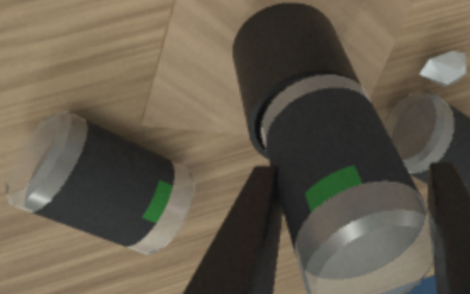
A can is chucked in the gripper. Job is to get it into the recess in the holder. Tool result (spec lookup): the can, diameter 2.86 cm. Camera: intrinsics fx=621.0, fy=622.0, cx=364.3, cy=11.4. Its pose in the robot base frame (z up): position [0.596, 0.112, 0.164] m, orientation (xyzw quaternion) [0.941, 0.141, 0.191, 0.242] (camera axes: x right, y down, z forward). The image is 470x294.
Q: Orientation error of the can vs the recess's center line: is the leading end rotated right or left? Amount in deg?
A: 2° left
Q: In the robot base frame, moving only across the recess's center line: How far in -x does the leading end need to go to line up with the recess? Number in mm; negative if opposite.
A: -2
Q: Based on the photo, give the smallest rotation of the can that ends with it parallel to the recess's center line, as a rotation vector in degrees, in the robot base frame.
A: [1, -2, 0]
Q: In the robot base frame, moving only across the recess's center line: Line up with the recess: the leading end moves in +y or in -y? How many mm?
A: 6 mm -y
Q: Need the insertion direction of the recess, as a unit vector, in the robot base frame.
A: [0.00, 0.00, -1.00]
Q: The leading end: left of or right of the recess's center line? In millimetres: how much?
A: 2 mm right
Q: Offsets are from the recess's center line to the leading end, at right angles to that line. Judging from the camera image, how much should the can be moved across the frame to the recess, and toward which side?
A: 2 mm toward the left
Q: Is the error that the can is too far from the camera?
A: No
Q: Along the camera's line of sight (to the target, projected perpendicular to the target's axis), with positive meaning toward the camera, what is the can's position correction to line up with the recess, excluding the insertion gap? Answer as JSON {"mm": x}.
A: {"mm": -6}
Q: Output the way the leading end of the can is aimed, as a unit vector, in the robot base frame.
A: [-0.03, -0.01, -1.00]
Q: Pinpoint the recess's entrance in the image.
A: (309, 120)
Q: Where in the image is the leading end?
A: (315, 115)
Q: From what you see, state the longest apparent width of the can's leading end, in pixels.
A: 97
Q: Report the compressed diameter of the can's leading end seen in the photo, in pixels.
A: 70
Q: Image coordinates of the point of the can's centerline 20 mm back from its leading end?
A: (337, 171)
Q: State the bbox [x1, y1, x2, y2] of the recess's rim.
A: [254, 75, 362, 161]
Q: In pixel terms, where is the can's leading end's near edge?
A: (303, 80)
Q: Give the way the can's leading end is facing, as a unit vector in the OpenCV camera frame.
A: [-0.32, -0.50, 0.80]
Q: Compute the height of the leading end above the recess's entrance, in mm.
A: 6
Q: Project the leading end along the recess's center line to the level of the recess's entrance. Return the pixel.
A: (310, 101)
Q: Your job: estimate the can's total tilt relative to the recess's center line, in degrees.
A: 2
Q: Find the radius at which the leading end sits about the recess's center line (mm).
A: 7
